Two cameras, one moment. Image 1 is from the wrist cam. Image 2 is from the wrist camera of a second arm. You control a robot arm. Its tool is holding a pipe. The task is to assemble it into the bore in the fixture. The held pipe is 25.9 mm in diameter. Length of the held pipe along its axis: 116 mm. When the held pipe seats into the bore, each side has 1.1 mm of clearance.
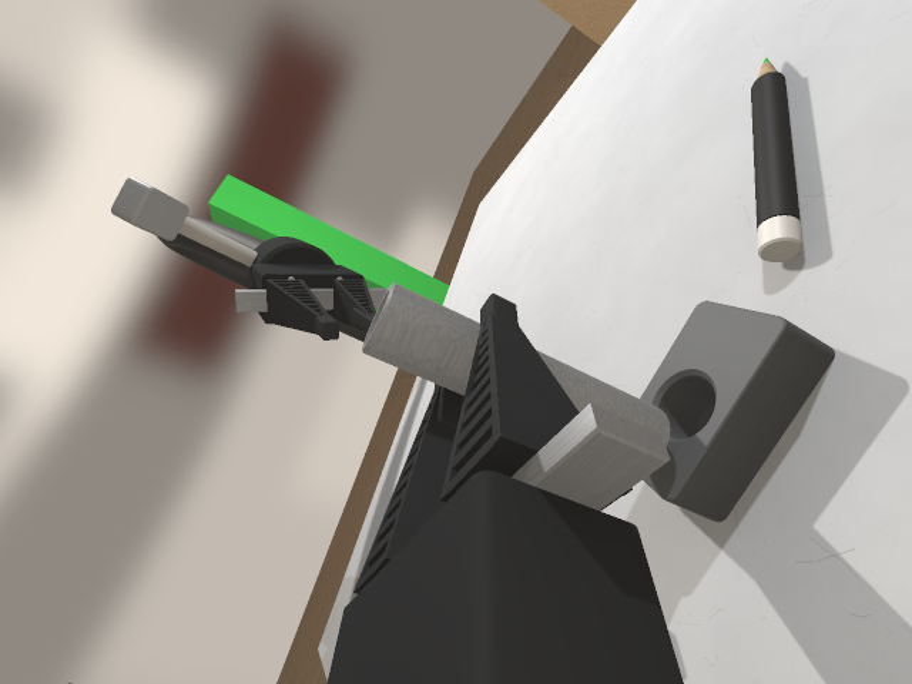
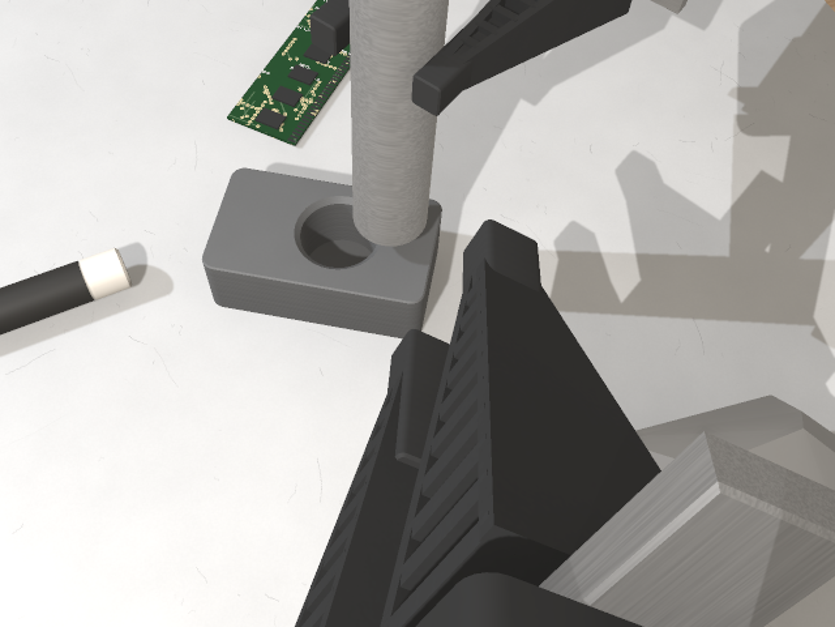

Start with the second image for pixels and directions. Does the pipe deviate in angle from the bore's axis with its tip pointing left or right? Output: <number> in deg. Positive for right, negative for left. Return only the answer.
-1
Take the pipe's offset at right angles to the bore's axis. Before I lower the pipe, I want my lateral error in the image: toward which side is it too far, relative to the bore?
The right.
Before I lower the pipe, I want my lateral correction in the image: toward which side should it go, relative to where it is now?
The left.
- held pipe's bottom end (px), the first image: (643, 436)
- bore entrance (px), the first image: (680, 404)
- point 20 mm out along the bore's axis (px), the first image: (643, 386)
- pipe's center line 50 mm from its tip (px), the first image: (540, 390)
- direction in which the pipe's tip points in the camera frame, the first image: [0.88, 0.40, 0.25]
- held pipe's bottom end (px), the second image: (390, 215)
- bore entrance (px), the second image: (339, 231)
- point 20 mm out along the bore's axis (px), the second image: (337, 197)
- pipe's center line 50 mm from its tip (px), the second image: (394, 116)
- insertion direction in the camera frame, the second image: [-0.04, 0.50, 0.86]
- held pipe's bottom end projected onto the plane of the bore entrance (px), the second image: (389, 232)
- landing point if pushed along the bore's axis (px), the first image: (663, 445)
